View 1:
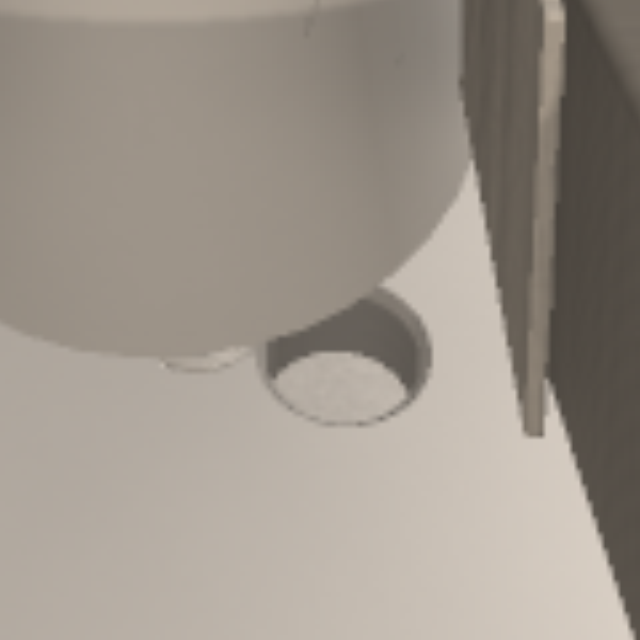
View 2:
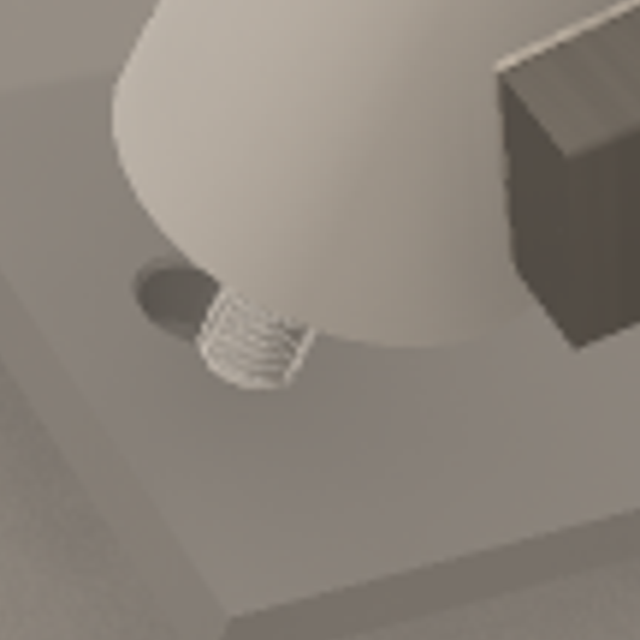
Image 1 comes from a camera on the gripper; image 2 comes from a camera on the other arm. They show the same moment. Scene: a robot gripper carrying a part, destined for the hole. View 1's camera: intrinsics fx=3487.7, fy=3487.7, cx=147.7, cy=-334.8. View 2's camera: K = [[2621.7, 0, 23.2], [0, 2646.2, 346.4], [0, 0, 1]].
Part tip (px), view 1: [200, 318]
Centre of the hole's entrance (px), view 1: [343, 351]
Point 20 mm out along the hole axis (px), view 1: [359, 135]
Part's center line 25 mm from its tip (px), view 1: [165, 42]
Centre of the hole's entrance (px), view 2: [197, 299]
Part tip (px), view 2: [246, 354]
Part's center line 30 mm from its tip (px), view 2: [388, 64]
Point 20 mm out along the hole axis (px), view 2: [269, 99]
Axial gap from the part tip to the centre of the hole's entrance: 2 mm
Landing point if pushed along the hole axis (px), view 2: [238, 375]
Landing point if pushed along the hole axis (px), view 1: [199, 341]

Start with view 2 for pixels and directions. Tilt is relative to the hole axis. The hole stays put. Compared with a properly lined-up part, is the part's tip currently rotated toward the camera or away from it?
The tip is rotated 4° away from the camera.

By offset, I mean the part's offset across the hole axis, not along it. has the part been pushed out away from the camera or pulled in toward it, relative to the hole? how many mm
pulled in toward the camera, 7 mm
